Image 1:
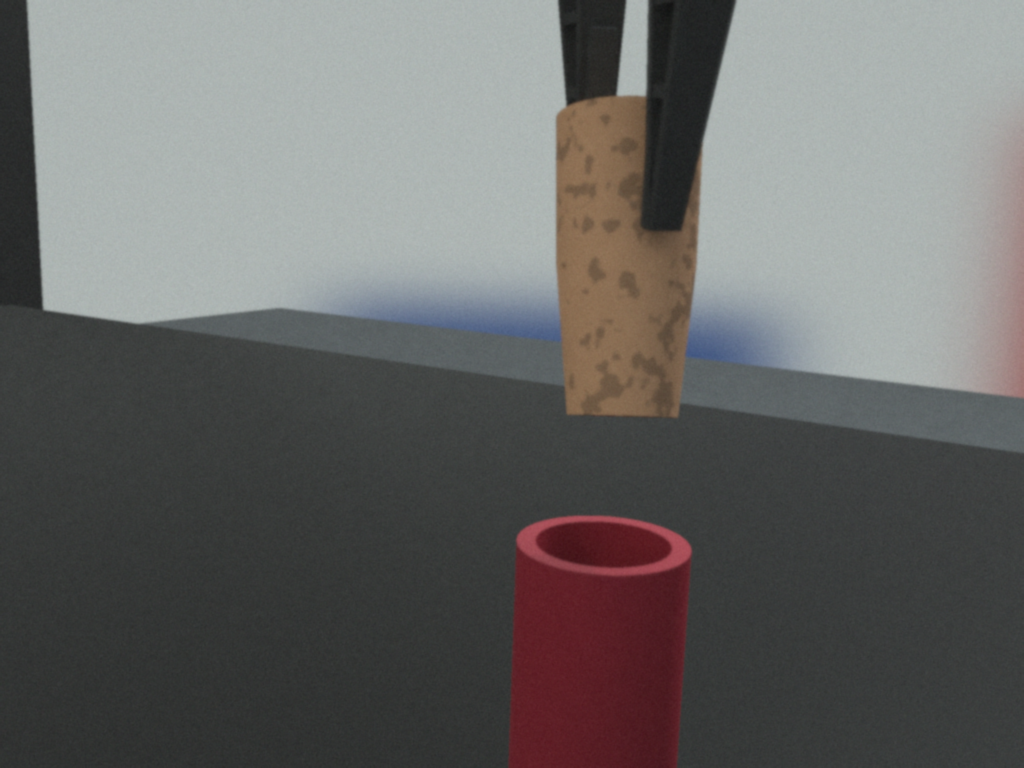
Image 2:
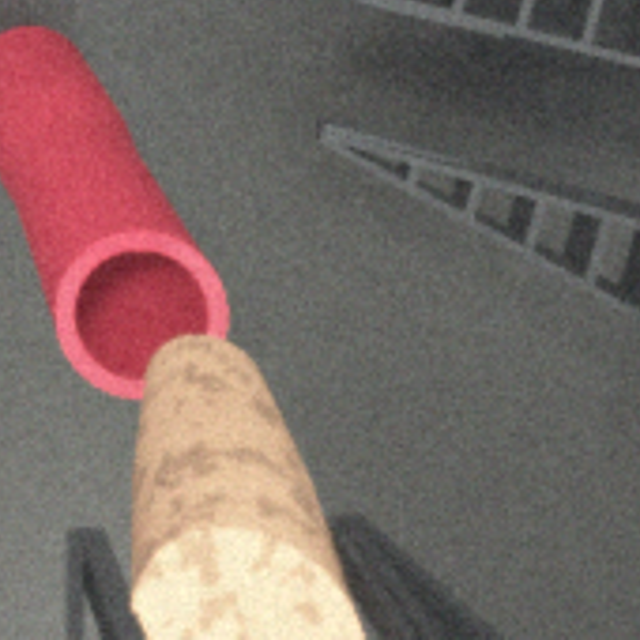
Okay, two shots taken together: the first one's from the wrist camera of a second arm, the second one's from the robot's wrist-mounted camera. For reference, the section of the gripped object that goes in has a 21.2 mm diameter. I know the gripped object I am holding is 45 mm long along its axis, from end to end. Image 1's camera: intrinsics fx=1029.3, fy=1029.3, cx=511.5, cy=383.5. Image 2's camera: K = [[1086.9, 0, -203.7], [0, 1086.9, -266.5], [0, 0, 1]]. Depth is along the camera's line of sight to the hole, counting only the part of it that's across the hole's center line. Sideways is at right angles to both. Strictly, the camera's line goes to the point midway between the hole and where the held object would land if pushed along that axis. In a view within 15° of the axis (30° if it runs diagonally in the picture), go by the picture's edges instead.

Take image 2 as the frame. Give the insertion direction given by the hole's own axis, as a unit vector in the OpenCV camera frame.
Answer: [0.05, -0.02, 1.00]
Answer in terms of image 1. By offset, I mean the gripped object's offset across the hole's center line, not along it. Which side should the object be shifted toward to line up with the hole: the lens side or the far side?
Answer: the far side
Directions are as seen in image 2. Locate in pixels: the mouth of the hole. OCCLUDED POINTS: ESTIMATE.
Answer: (141, 315)
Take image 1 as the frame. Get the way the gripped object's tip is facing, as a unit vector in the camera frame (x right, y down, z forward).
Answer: [-0.03, 1.00, -0.04]
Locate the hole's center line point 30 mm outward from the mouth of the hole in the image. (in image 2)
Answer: (200, 439)
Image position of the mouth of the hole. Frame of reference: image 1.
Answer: (603, 543)
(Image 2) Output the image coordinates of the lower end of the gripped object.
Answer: (206, 394)
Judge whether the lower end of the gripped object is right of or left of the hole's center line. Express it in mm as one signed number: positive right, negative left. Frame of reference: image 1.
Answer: 2
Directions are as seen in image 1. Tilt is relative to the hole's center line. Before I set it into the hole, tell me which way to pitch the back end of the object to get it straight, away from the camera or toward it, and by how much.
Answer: Toward the camera by 13°
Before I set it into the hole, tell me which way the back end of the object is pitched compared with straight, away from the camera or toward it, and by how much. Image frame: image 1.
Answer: Away from the camera by 13°
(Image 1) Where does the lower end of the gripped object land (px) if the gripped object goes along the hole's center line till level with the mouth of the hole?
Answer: (614, 550)
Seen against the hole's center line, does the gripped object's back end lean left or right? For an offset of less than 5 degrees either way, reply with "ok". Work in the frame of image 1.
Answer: ok
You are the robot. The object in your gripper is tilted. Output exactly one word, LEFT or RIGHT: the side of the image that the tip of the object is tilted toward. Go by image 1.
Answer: RIGHT
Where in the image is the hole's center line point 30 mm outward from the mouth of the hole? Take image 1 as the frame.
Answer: (613, 356)
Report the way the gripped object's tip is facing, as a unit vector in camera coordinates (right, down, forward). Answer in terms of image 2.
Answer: [0.27, 0.03, 0.96]
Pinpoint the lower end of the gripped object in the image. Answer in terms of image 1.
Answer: (621, 416)
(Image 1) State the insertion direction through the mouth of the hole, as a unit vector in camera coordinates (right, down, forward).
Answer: [-0.03, 0.98, 0.19]
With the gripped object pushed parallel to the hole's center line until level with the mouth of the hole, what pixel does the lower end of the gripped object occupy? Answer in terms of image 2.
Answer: (163, 311)
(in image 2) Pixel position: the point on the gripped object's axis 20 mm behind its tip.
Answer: (220, 484)
